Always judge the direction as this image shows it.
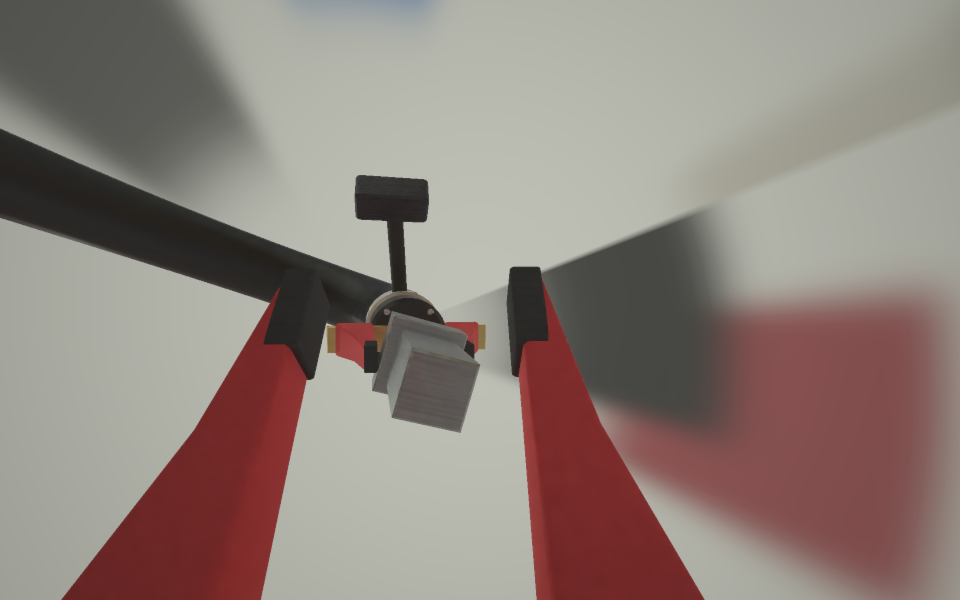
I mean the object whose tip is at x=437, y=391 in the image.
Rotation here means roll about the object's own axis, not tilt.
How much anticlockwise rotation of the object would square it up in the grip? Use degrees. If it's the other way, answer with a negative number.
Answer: +15.8
